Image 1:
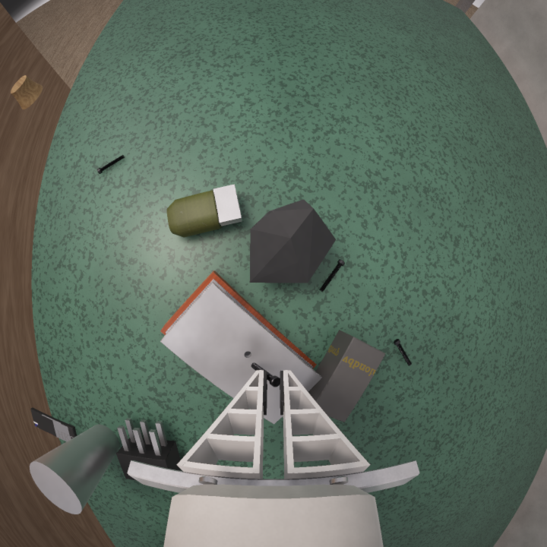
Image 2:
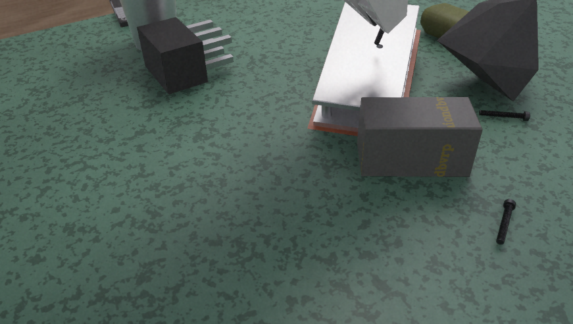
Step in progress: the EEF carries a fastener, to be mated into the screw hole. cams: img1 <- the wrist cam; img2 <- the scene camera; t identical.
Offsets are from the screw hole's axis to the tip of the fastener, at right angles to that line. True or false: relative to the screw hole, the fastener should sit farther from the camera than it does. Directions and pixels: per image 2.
True
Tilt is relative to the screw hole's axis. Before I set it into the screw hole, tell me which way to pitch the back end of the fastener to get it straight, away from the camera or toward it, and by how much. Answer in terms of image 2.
Away from the camera by 10°
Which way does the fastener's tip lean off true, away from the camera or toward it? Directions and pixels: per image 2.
Away
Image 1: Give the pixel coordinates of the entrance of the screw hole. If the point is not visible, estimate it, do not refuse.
(247, 354)
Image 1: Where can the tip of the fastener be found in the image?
(253, 365)
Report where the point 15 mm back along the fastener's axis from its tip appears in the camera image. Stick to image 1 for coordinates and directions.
(267, 375)
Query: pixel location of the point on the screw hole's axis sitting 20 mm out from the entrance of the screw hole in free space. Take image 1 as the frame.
(253, 372)
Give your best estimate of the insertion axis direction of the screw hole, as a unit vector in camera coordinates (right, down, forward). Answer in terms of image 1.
[-0.22, -0.09, 0.97]
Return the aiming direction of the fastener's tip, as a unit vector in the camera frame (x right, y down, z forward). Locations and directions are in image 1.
[-0.48, 0.00, 0.88]
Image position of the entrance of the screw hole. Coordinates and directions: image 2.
(379, 46)
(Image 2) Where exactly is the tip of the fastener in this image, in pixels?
(376, 43)
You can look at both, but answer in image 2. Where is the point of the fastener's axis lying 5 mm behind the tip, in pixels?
(379, 36)
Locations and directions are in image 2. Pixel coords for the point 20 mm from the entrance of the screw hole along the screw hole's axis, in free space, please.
(382, 13)
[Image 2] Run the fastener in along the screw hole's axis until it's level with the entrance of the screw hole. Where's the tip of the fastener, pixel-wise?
(375, 51)
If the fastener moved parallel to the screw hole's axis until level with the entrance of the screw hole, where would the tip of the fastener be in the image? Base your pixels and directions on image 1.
(252, 361)
